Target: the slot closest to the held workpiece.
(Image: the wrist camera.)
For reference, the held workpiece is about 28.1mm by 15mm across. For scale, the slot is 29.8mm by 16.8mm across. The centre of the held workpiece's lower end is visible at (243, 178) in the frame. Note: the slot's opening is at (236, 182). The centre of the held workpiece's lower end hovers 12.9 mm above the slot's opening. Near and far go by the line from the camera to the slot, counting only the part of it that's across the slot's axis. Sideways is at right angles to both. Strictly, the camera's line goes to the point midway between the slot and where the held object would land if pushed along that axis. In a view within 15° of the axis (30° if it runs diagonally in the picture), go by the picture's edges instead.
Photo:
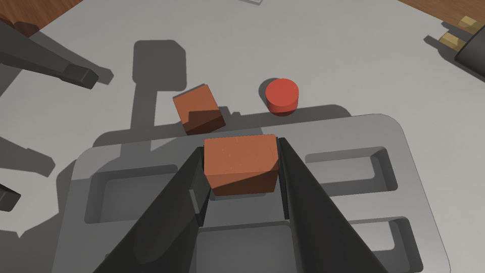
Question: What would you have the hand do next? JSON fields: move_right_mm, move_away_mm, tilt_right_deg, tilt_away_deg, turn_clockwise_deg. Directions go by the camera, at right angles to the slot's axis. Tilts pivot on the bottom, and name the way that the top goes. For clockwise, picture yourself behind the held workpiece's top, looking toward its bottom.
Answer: {"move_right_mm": -3.9, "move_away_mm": 4.1, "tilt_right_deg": -5, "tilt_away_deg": 1, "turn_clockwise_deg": 0}

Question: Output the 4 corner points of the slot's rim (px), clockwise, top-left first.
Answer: (208, 170), (263, 164), (266, 195), (209, 201)

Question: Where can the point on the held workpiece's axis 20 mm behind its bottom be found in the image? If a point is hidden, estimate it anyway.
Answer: (241, 163)

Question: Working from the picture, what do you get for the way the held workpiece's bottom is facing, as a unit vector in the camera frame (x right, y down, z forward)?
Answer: [0.04, 0.45, 0.89]

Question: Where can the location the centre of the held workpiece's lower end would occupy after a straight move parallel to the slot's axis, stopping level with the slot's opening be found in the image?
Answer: (246, 186)

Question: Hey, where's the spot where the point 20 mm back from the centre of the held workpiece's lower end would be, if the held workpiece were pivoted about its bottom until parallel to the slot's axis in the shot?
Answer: (237, 164)

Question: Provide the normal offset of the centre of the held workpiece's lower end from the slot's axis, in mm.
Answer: 5.6
